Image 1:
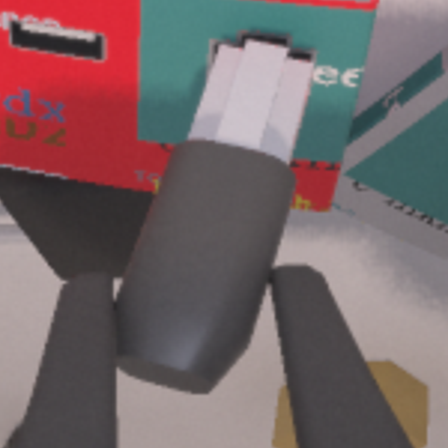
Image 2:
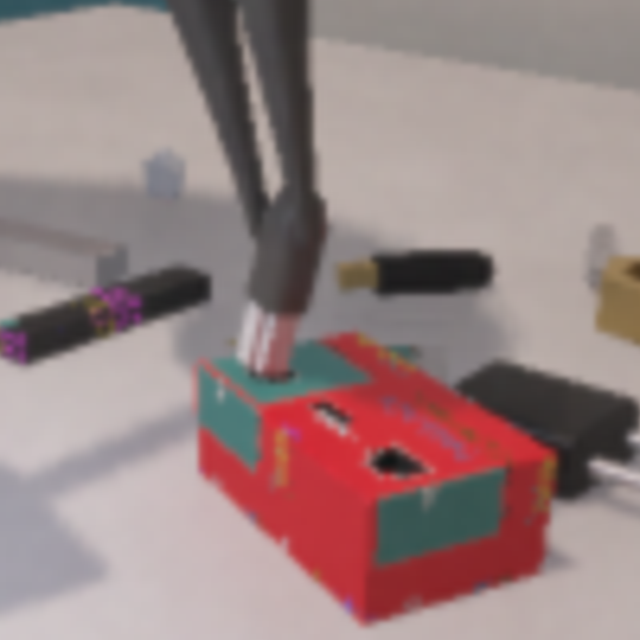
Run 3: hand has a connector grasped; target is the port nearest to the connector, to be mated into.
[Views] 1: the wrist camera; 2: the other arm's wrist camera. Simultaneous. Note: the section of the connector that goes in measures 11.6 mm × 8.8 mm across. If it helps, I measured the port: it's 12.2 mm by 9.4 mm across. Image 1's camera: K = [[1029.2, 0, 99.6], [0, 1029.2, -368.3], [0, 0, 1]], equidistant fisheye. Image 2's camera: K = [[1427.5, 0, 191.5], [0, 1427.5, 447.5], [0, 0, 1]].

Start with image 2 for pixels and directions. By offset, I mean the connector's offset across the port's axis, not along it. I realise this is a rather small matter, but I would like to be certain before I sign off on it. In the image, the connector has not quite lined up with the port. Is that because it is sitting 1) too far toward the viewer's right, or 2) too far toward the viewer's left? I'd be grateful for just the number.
2
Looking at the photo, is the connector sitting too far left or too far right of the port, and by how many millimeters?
Too far left, 2.8 mm
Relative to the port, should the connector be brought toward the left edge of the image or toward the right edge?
It should be brought toward the right edge.
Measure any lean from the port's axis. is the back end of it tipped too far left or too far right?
right
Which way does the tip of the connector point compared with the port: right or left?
Left
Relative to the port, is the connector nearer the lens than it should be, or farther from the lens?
Nearer
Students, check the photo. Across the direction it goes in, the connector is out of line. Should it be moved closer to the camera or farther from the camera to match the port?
Farther
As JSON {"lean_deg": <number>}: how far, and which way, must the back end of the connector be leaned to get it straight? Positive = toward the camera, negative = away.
{"lean_deg": -2.0}
